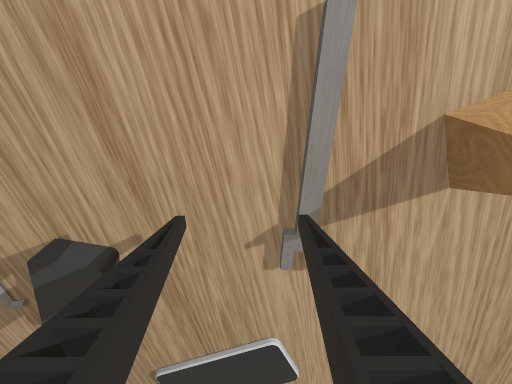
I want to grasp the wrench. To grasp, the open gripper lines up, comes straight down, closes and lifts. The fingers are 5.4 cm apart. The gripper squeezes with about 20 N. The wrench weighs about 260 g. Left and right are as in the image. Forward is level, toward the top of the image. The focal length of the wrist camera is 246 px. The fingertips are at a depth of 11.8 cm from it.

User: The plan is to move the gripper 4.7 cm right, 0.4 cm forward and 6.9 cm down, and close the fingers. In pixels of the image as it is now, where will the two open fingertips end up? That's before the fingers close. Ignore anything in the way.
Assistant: (275, 165) and (350, 164)

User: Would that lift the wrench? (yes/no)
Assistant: yes

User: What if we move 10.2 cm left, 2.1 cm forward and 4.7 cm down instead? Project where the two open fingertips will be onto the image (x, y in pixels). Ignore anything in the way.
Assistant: (35, 150) and (122, 148)

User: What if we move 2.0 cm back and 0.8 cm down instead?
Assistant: (194, 243) and (293, 242)

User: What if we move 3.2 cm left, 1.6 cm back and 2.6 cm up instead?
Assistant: (98, 286) and (227, 285)
